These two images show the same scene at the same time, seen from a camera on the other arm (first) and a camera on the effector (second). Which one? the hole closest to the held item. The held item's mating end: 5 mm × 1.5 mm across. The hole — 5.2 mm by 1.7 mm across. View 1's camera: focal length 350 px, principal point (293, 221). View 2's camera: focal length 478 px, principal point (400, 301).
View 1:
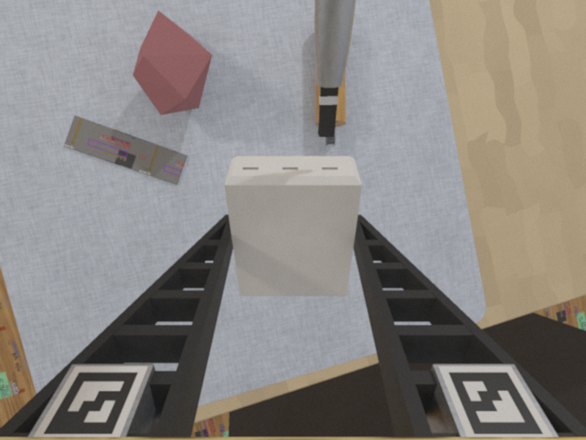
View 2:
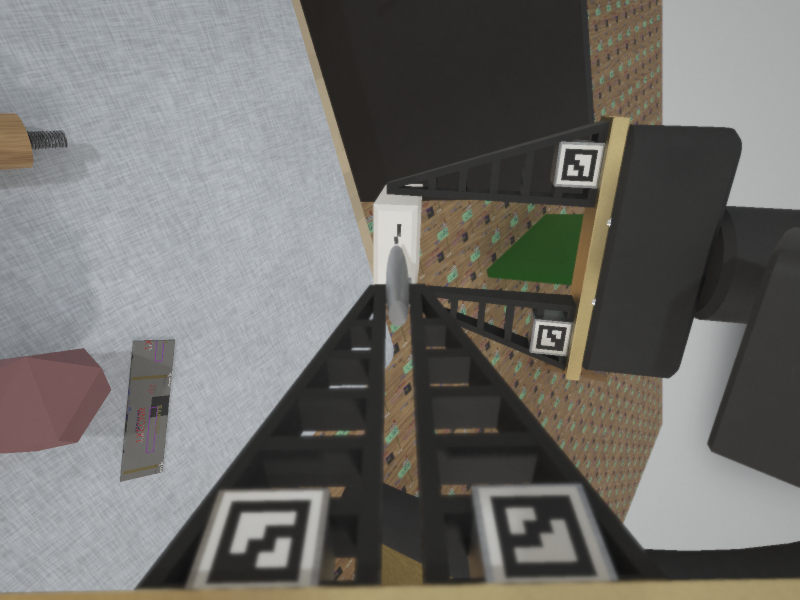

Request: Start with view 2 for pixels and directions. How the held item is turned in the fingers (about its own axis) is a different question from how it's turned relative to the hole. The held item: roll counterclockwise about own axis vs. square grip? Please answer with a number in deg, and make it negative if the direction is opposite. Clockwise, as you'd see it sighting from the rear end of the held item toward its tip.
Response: 0
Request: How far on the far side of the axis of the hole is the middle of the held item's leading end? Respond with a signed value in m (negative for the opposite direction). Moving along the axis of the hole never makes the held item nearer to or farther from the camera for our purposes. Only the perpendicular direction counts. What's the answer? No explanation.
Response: 0.0019
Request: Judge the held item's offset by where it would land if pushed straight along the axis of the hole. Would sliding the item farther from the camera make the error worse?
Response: Yes
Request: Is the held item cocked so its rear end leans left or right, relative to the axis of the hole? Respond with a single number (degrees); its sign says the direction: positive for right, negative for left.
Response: 5
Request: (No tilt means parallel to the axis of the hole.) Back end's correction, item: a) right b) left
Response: b
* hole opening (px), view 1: (329, 168)
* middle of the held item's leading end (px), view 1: (326, 135)
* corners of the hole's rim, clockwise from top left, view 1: (321, 167), (337, 167), (338, 169), (322, 169)
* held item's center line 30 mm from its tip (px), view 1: (333, 27)
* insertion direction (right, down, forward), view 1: [0.00, 0.79, 0.61]
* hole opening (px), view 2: (399, 230)
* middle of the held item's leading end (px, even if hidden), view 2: (396, 242)
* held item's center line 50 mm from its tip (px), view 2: (397, 292)
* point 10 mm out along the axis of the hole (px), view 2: (396, 236)
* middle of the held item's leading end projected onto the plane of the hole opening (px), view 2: (398, 234)
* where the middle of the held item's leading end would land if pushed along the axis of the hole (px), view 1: (324, 168)
